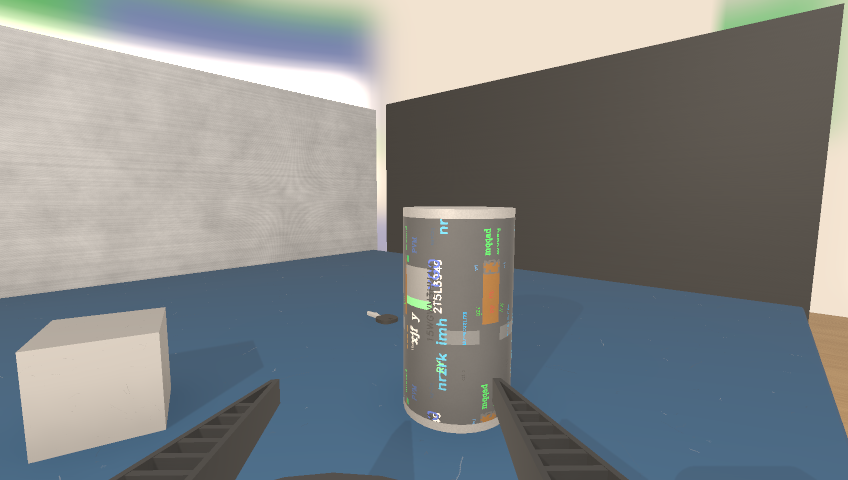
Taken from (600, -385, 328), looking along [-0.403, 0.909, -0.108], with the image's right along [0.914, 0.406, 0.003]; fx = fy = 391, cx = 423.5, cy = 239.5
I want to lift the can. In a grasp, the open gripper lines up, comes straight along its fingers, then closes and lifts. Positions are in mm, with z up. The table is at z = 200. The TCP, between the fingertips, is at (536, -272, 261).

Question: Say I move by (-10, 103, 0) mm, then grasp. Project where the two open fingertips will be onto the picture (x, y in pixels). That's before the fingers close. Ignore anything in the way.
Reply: (394, 310) and (517, 309)

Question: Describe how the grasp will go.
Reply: It's held firmly, and lifts cleanly.

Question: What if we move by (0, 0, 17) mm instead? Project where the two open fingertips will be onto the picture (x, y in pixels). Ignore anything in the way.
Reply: (278, 343) and (493, 342)

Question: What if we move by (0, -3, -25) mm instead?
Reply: (275, 463) and (488, 460)

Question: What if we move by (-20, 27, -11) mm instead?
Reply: (291, 377) and (461, 376)

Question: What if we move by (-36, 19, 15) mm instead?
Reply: (247, 319) and (421, 319)
